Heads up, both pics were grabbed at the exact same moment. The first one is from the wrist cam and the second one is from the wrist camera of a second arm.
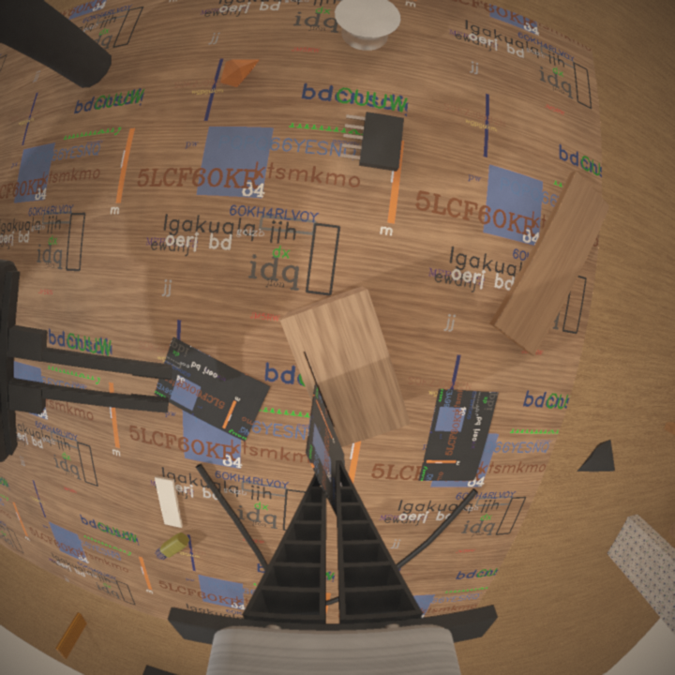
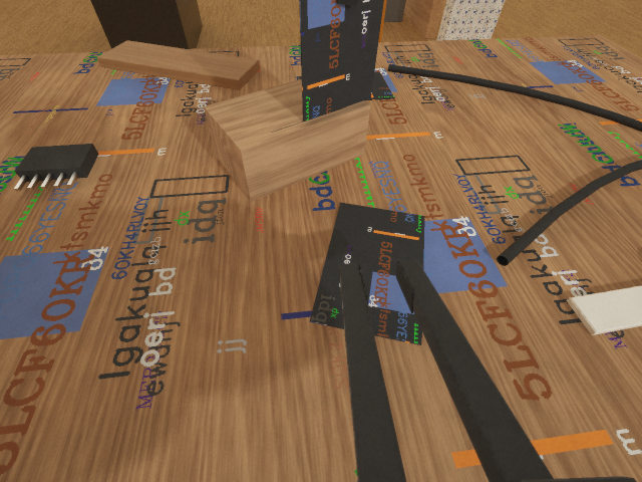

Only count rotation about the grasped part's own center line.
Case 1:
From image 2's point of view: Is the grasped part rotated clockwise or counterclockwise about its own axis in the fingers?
counterclockwise
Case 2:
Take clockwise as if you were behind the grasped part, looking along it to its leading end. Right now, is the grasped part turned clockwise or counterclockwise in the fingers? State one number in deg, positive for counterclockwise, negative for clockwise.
+19.9
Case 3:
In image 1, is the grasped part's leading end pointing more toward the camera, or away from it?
away
